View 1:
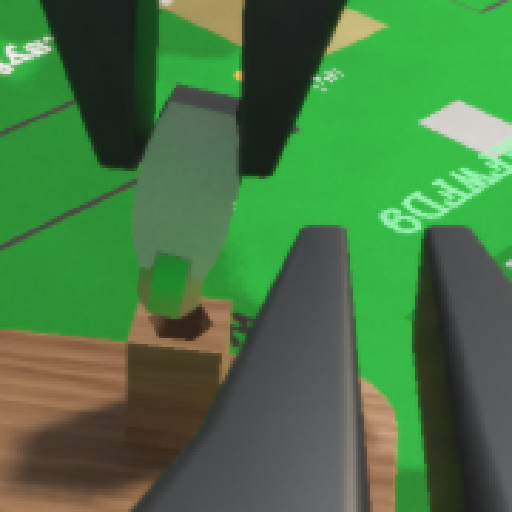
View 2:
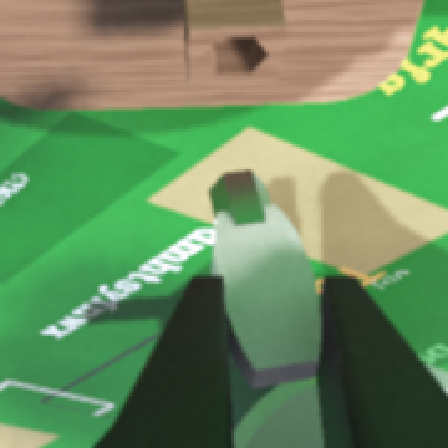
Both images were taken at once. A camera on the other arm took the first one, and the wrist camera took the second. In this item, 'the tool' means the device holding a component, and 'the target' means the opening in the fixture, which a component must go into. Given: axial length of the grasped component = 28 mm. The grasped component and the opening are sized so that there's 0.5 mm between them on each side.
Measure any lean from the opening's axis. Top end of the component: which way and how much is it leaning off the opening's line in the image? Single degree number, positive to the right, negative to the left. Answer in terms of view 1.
8°

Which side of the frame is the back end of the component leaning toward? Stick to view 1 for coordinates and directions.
Right

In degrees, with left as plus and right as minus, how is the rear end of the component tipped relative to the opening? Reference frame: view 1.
-8°

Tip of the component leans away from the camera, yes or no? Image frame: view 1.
No

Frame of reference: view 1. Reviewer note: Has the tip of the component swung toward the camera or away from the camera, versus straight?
The tip has swung 3° toward the camera.

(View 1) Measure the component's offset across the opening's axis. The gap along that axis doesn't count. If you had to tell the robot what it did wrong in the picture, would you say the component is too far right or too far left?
I'd say it's too far left.

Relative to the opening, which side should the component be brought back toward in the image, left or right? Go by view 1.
Right

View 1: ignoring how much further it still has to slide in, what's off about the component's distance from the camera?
it's too close

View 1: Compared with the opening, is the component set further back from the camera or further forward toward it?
Further forward
